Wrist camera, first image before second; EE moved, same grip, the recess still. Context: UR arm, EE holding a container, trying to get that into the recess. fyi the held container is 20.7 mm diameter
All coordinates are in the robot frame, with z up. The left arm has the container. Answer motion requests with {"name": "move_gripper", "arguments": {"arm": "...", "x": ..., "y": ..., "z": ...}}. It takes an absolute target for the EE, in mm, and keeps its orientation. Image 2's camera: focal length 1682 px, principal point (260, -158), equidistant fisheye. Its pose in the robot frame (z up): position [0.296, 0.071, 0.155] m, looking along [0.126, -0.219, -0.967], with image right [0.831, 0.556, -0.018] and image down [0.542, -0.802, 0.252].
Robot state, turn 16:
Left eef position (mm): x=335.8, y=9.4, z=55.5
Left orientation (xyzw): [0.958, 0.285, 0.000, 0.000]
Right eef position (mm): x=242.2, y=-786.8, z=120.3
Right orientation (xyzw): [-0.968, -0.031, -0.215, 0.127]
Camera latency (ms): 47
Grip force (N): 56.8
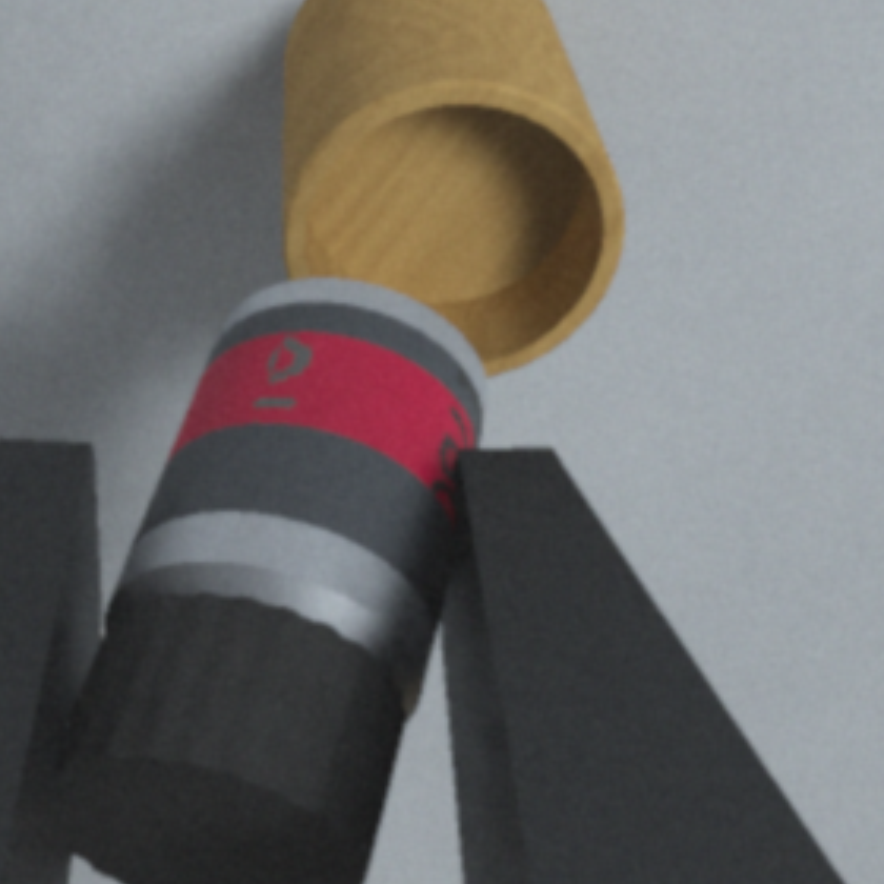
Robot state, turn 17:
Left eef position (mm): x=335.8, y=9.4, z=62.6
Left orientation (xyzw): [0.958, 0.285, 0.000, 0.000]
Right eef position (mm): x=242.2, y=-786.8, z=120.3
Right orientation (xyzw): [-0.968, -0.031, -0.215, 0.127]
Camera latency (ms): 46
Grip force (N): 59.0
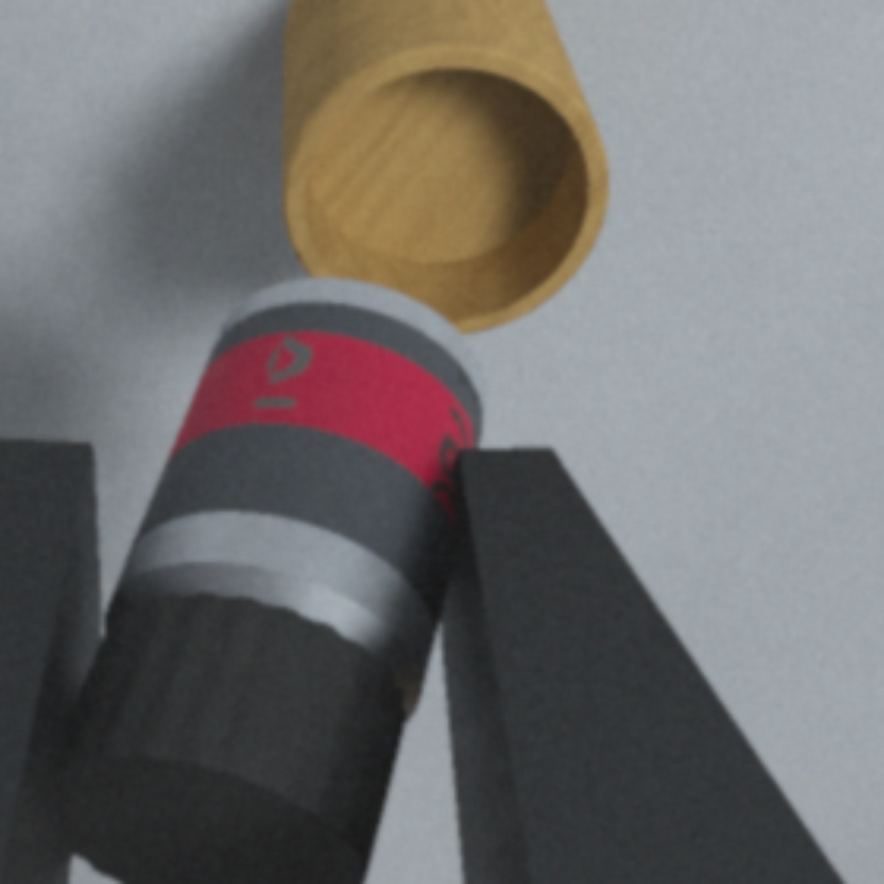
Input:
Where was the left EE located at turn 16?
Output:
x=335.8, y=9.4, z=55.5
